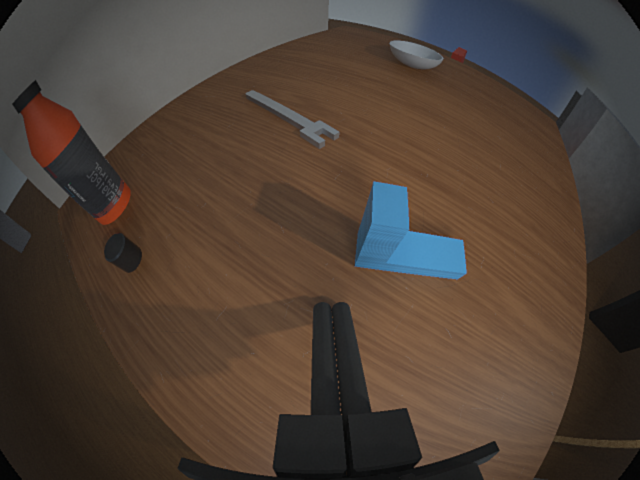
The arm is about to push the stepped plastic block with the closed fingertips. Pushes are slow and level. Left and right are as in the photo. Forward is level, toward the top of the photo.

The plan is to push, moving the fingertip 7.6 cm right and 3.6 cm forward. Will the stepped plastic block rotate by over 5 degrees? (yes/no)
yes

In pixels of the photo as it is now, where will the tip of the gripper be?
(424, 260)

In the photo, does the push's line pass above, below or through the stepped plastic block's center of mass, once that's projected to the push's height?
Below it

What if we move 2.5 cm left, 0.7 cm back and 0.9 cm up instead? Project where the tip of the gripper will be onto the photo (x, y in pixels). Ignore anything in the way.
(294, 317)
